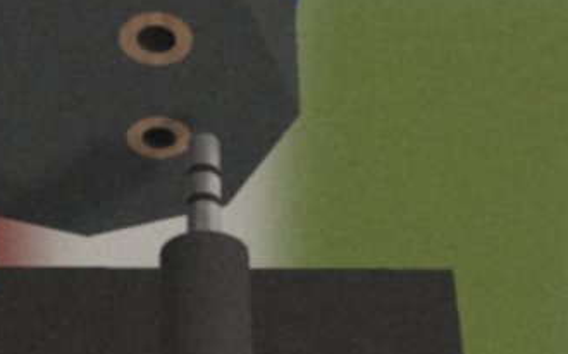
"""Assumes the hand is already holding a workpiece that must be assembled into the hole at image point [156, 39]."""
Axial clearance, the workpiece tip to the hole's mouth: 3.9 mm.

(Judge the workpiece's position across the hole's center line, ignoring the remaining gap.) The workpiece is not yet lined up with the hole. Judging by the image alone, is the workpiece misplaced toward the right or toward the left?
Toward the right
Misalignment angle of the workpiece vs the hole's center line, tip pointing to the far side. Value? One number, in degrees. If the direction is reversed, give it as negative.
0
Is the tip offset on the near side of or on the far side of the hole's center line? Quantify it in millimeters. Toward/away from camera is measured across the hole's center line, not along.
10.4 mm to the far side
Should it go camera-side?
Yes.
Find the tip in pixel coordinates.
[202, 139]
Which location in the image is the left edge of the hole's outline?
[135, 38]
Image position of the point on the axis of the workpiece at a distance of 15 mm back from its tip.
[204, 263]
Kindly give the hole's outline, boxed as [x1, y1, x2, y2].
[135, 24, 175, 53]
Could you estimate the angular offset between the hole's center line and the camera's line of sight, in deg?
48
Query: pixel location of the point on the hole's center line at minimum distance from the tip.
[155, 71]
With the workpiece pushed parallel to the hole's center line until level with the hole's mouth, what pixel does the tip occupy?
[202, 109]
